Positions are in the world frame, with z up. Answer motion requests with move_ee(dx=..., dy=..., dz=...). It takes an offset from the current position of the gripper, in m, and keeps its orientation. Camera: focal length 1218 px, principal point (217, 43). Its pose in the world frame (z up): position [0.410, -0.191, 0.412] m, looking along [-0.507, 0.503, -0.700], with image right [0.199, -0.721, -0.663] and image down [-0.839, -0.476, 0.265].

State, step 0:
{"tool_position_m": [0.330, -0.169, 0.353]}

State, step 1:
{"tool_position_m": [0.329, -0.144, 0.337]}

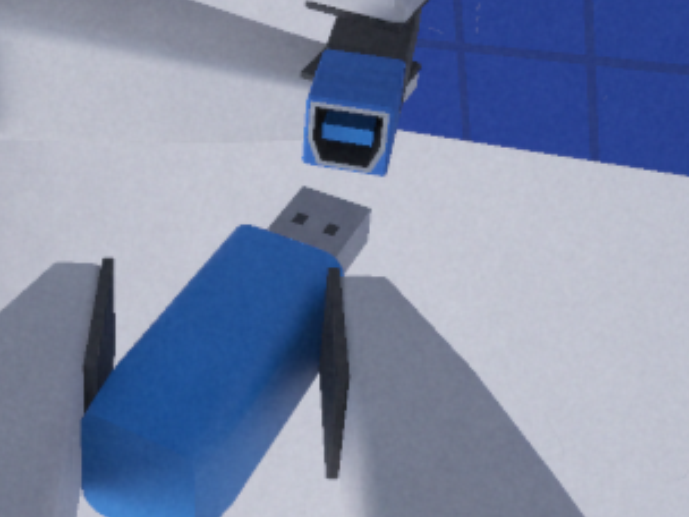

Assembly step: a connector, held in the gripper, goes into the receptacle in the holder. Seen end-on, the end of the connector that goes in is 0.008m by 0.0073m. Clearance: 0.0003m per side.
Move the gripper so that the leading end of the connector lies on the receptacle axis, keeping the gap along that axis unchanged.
move_ee(dx=-0.004, dy=0.001, dz=0.001)
